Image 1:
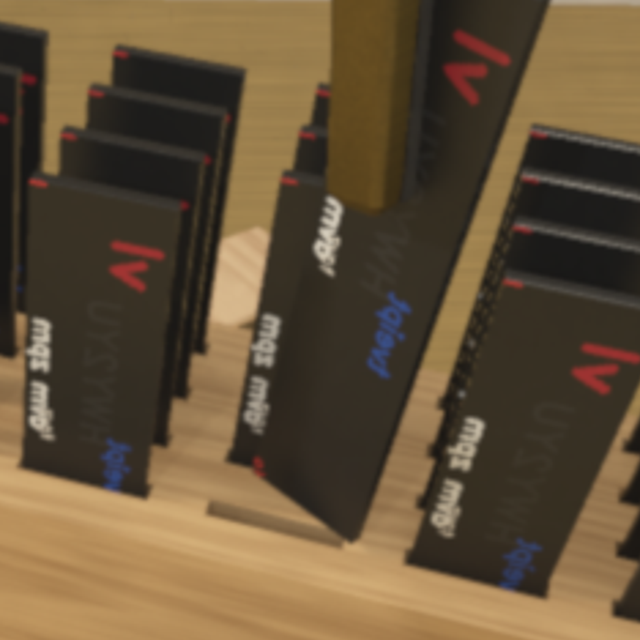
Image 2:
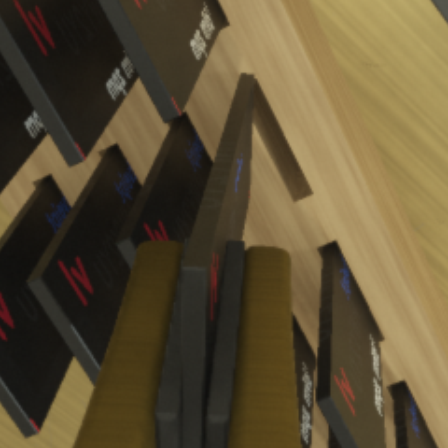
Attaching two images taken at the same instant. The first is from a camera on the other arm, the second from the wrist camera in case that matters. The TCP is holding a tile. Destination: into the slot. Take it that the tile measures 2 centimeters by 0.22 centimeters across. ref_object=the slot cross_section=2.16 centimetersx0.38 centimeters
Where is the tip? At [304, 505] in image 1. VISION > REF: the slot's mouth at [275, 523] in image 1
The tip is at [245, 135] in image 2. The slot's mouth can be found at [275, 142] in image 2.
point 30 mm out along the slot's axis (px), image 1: [310, 366]
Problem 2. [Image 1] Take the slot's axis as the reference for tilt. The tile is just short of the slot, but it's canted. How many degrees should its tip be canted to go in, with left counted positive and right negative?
-2°
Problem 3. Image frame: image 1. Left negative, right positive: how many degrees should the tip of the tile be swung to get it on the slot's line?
2°
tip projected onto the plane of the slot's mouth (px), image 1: [302, 514]
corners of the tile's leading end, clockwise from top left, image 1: [251, 472], [260, 466], [360, 538], [351, 545]
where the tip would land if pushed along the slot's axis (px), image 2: [246, 131]
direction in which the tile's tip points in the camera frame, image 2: [-0.01, -0.44, 0.90]
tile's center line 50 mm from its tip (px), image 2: [221, 243]
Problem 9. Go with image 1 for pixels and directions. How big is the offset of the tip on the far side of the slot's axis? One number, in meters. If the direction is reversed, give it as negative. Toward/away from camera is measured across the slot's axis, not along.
0.0034
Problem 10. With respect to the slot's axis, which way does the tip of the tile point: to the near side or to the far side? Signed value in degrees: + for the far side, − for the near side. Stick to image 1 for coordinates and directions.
3
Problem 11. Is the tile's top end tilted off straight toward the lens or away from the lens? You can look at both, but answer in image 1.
Toward the lens, 3 degrees.
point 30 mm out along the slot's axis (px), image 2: [263, 209]
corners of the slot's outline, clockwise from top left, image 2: [235, 87], [256, 78], [313, 194], [293, 202]
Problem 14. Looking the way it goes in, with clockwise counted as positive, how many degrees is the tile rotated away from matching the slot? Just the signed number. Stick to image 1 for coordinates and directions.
+29
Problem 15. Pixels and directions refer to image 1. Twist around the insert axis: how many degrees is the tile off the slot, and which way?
29°, clockwise
